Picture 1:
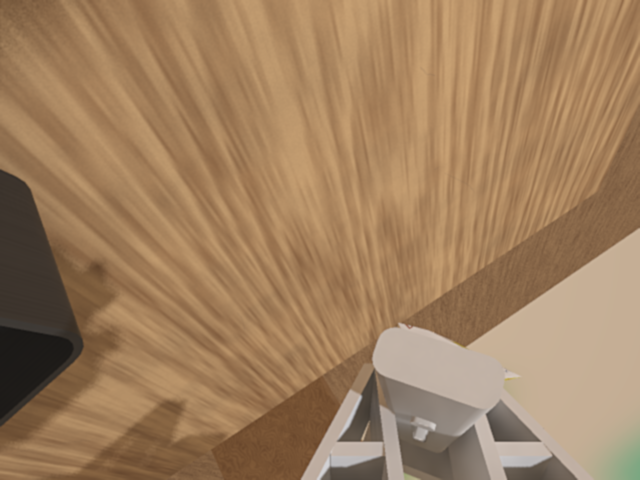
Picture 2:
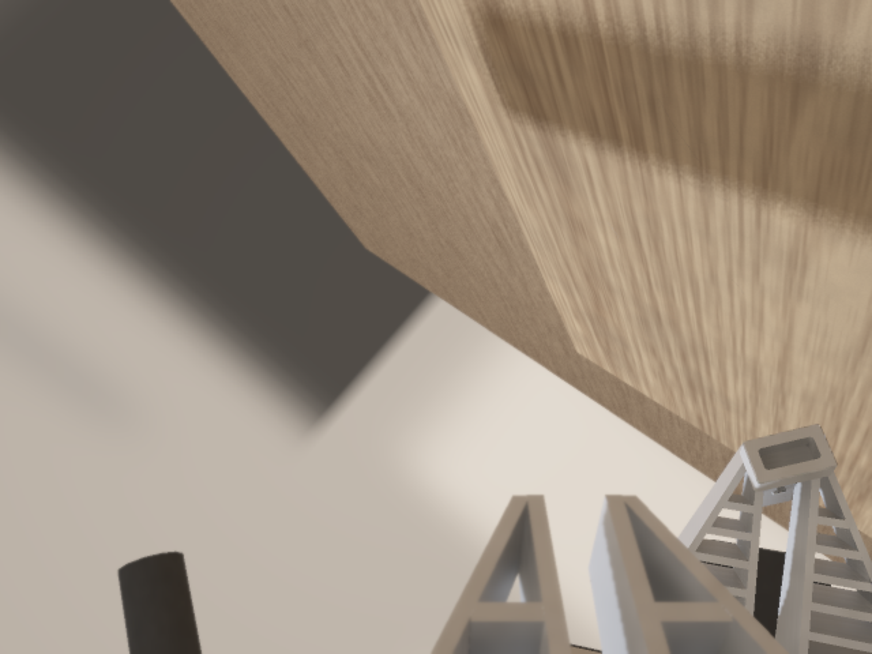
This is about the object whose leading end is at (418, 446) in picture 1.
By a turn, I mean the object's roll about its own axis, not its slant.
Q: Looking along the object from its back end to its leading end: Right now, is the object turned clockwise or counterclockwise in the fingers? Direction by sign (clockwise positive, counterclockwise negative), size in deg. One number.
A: 22
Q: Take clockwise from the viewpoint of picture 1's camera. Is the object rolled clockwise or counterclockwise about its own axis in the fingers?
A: Clockwise
